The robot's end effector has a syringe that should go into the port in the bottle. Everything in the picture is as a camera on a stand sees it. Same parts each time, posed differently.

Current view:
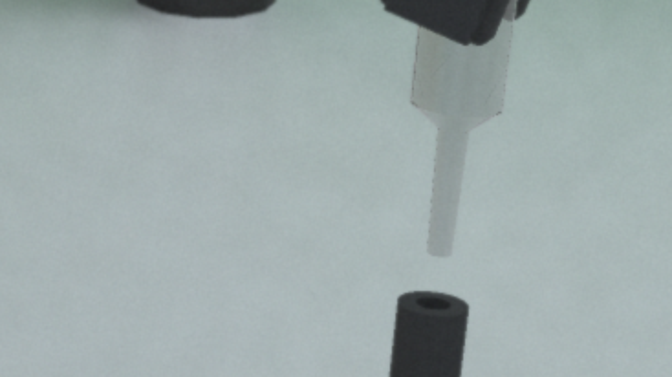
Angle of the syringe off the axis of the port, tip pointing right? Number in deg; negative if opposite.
0
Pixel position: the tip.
[439, 253]

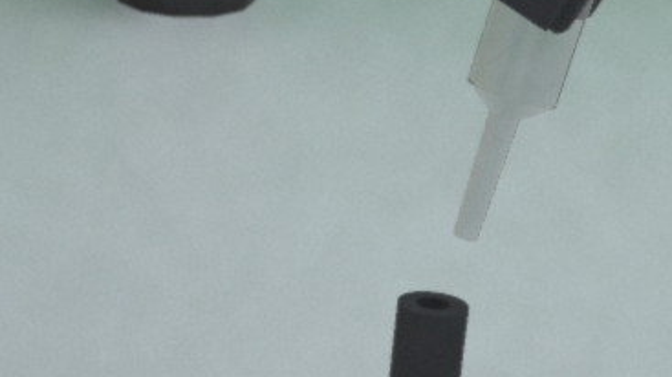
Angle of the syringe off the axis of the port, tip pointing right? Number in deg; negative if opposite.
-11
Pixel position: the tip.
[464, 236]

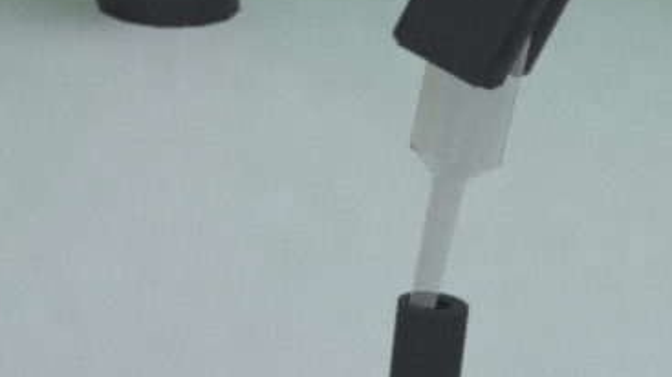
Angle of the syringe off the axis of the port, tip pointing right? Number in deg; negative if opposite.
-6
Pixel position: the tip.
[422, 303]
